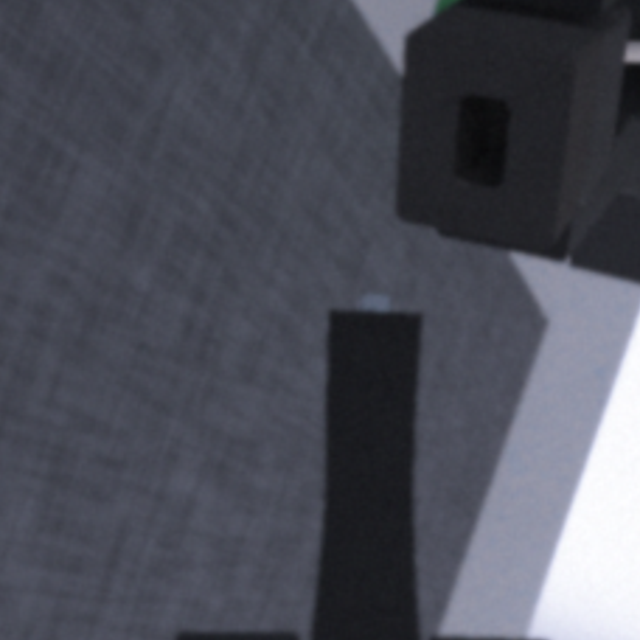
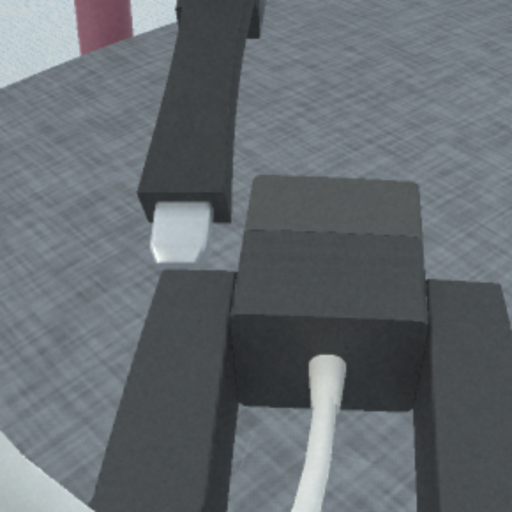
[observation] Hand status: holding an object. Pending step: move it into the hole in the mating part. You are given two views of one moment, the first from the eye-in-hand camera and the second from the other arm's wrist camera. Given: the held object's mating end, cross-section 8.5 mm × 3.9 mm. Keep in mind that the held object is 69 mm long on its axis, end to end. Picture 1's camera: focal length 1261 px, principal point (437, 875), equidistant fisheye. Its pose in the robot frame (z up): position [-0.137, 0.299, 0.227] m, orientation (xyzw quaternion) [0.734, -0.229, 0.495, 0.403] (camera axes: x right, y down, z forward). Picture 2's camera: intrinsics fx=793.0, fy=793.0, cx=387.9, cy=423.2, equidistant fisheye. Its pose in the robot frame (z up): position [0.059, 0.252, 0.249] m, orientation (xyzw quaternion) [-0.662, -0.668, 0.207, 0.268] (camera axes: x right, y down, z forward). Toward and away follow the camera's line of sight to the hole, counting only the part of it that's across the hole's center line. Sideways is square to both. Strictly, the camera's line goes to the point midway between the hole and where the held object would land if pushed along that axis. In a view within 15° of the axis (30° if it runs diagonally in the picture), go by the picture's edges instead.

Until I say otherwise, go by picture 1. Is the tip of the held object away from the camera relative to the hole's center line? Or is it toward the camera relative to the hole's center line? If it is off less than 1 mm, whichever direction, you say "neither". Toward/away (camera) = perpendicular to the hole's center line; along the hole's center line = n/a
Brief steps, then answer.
Picture 1: tip at (374, 319), hole at (480, 141)
Picture 2: tip at (177, 266), hole at (333, 226)
Let g be the gap along the axis, d the offset away from picture 1's camera, and s the offset to the right in picture 1
s ≈ 4.1 mm
In picture 1 it looks 21.8 mm out along the axis: 0.45 g + 0.89 d - 0.03 s = 21.8
In picture 2 it looks -6.3 mm out along the axis: 0.65 g - 0.41 d + 0.63 s = -6.3
Solving: g = 1.4 mm, d = 23.9 mm
So: Away

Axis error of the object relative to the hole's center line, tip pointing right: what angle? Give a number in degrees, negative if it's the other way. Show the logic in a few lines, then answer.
Tip at (374, 319)
30 mm back along its center line: (368, 486)
If it were straight, that would be at (251, 471)
The difference has a component of 98.6 px right
At about 11.05 px/mm, that's 98.6 / 11.05 = 8.9 mm
Its back end leans asin(8.9 / 30) = 17° that way, so its tip points left
So: -17
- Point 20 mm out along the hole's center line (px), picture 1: (406, 217)
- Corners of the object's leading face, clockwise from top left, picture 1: (362, 294), (389, 295), (386, 343), (360, 342)
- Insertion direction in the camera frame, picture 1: [0.33, -0.76, 0.56]
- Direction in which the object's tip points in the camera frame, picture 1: [-0.02, -0.82, 0.57]
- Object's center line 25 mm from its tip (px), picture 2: (197, 124)
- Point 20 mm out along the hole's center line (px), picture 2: (338, 141)
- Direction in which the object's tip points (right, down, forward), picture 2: [-0.02, 0.97, -0.25]
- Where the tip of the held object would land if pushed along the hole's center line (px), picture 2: (175, 272)
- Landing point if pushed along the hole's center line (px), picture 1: (379, 313)
